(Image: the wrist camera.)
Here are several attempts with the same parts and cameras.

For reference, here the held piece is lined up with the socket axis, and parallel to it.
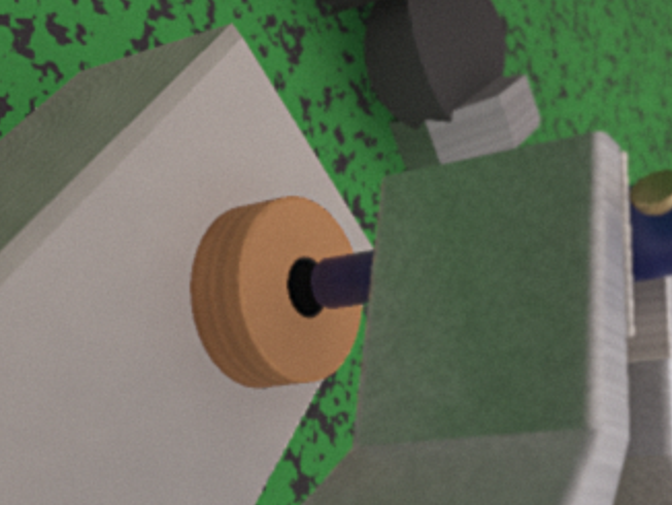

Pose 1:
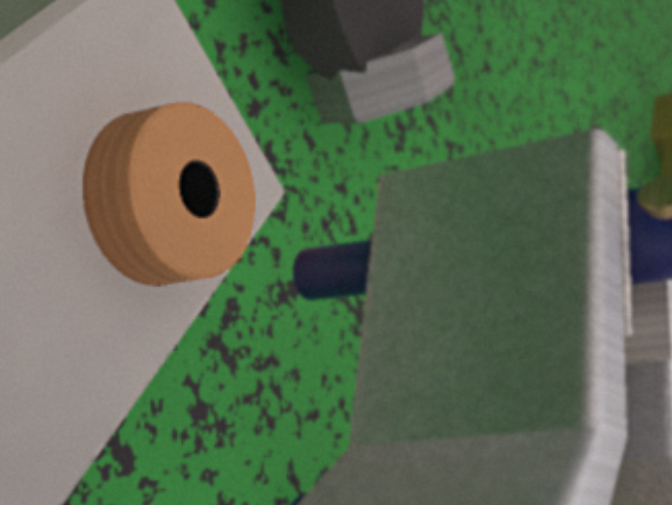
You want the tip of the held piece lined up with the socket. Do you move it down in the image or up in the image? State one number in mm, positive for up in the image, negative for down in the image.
10.9
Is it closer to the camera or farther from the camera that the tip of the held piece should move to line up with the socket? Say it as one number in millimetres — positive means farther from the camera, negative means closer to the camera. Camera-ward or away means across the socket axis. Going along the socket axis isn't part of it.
3.2

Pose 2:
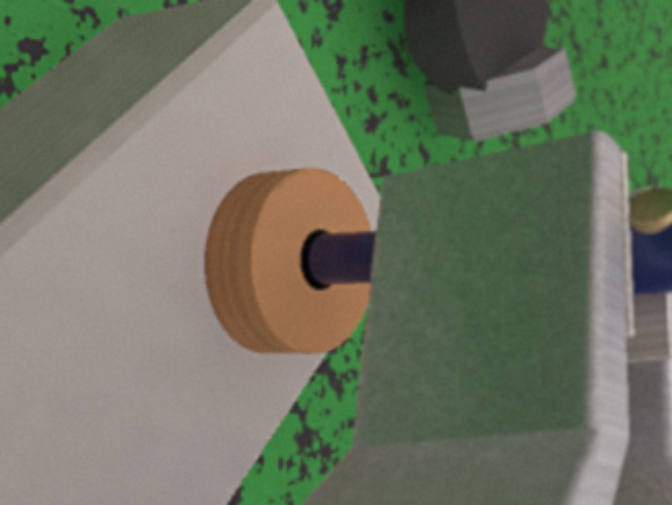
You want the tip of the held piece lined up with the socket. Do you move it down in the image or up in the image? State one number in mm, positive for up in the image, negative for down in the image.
-0.1
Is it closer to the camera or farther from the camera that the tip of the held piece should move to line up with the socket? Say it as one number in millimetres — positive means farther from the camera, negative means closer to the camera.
0.2

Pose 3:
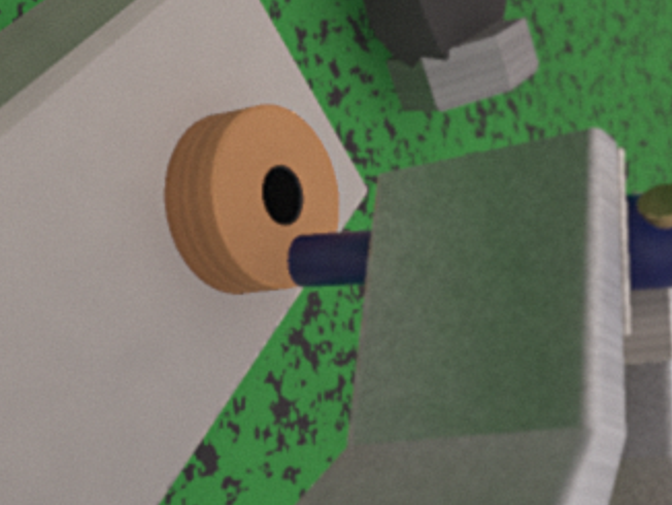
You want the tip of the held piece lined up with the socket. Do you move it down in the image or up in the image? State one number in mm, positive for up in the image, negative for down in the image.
7.1
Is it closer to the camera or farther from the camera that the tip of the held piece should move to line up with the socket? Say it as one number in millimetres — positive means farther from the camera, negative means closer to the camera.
2.9

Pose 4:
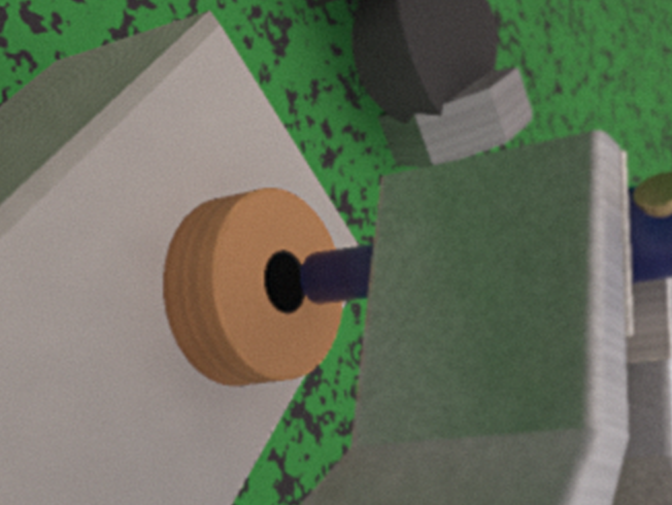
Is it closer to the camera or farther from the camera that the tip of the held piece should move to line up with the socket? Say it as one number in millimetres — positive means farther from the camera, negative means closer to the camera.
-1.8

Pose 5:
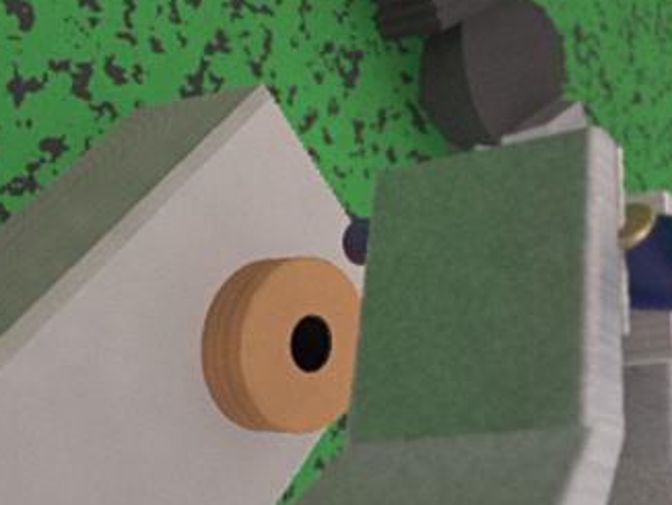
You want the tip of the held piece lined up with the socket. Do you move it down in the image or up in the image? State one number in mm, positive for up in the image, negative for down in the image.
-11.3
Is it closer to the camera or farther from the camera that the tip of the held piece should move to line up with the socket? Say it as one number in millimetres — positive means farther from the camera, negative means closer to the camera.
-0.8

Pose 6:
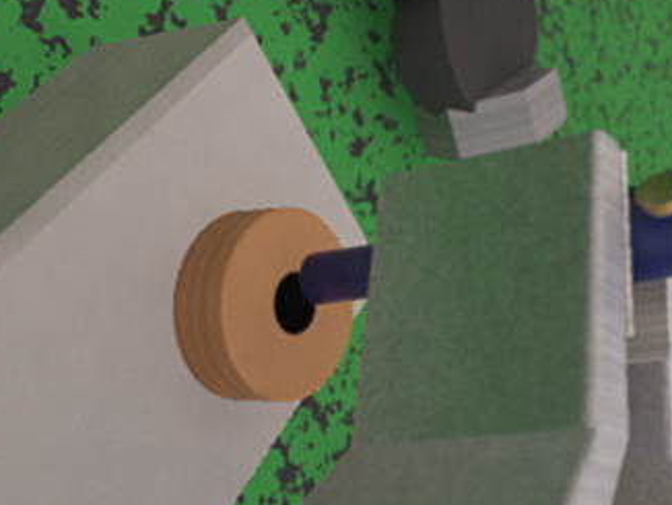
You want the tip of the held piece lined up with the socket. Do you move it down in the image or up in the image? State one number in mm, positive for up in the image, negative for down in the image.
-2.4
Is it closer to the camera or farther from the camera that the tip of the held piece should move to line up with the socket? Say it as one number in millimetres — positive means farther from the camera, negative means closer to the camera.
-0.9

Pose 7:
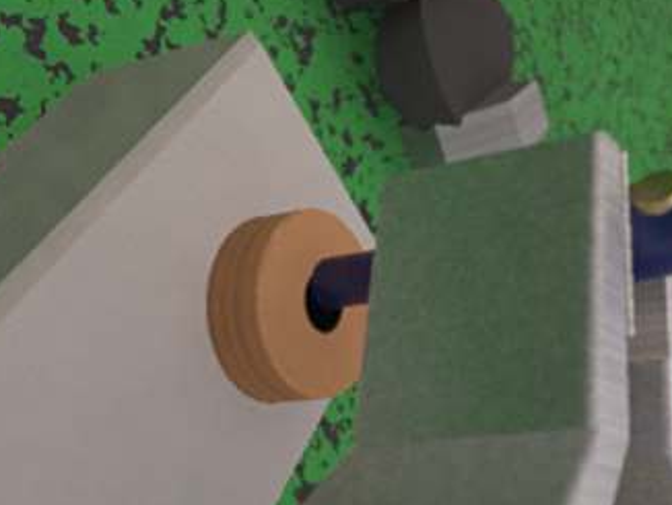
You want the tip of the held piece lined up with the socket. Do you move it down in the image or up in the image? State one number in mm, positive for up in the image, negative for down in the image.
-1.8
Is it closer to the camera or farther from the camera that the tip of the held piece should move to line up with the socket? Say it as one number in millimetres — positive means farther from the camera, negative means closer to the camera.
-0.6
